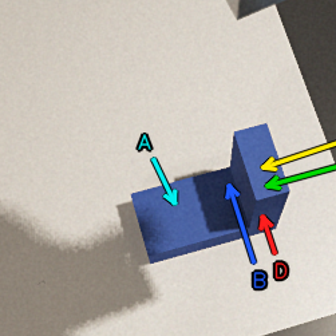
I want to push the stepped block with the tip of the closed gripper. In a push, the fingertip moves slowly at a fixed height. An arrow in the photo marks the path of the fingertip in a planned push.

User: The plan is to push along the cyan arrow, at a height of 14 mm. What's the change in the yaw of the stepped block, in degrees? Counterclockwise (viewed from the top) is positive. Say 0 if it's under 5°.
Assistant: 23
